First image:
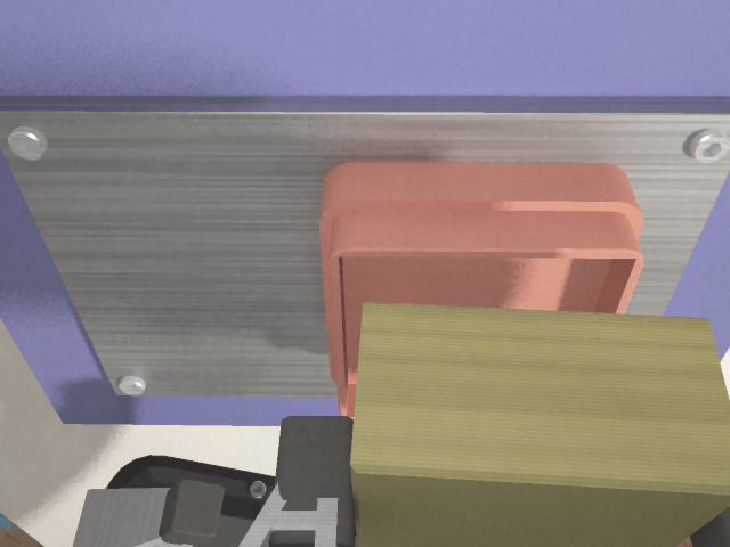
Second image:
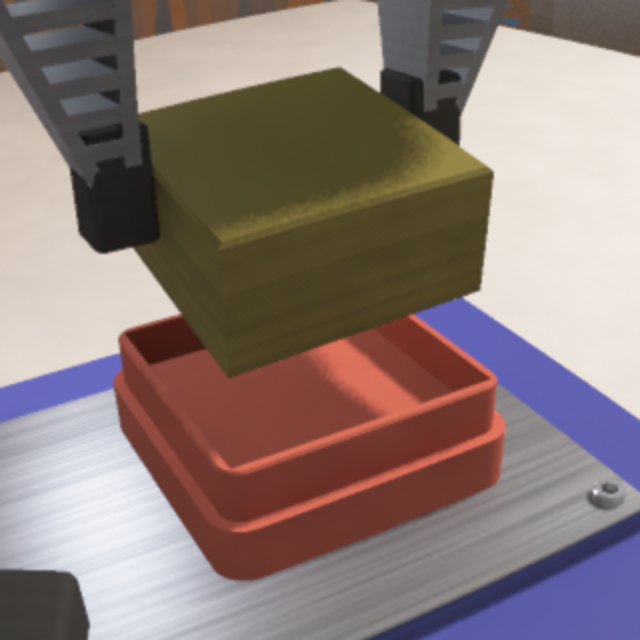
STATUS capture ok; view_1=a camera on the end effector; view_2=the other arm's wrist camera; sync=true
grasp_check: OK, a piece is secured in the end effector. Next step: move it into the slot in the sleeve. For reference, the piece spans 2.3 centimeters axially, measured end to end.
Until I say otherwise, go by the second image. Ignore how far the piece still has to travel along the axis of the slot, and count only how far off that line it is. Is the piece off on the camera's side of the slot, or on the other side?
the other side

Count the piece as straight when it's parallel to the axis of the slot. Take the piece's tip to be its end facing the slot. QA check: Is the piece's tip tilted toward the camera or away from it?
The tip is tilted 9° away from the camera.

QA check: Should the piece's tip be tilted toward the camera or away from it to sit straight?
The tip should be tilted 9° toward the camera.

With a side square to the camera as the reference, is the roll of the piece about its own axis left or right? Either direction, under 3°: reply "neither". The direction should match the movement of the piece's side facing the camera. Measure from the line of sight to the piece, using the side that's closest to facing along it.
Right
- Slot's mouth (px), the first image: [471, 348]
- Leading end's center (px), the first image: [507, 383]
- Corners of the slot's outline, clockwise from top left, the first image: [338, 256], [636, 258], [574, 419], [346, 416]
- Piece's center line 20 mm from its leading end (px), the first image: [515, 516]
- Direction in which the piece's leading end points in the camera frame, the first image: [0.07, -0.82, 0.57]
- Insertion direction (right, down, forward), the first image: [0.02, -0.72, 0.69]
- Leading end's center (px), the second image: [293, 263]
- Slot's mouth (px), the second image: [298, 354]
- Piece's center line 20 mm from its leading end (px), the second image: [290, 154]
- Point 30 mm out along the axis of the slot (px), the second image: [290, 179]
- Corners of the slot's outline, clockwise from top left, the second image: [123, 333], [346, 271], [491, 378], [230, 469]
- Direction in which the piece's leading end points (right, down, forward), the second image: [0.04, 0.75, 0.66]
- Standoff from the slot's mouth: 12.3 mm
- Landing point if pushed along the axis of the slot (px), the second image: [296, 329]
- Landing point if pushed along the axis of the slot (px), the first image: [498, 320]

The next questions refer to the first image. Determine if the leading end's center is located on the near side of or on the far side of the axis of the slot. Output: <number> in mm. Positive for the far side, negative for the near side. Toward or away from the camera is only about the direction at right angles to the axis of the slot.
-6.7
